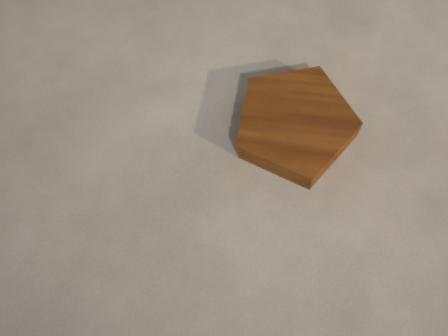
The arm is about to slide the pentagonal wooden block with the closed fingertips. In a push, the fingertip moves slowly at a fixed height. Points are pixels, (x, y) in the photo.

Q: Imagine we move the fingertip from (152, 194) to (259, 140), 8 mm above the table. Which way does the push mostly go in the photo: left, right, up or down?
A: right

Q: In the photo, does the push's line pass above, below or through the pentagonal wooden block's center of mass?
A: Through it

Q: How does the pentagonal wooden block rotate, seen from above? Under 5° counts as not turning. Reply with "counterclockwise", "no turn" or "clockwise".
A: no turn
